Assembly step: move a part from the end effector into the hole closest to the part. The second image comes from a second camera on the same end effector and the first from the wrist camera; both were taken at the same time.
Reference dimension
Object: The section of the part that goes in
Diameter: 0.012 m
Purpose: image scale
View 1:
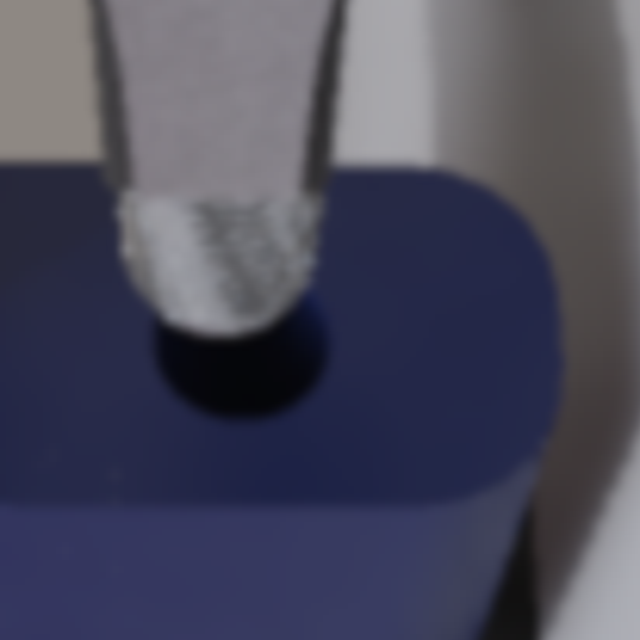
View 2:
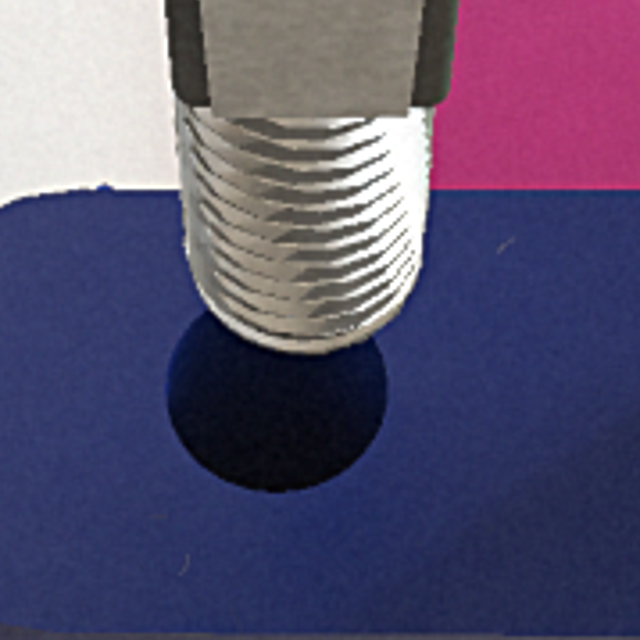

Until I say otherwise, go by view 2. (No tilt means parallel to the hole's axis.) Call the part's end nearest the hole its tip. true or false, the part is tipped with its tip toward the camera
true

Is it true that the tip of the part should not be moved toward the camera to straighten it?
Yes

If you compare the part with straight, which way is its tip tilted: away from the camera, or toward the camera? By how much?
Toward the camera, 2 degrees

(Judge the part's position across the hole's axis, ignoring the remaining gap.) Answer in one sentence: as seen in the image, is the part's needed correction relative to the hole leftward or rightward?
Its needed correction is leftward.

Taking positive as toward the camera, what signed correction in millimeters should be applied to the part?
+0.9 mm
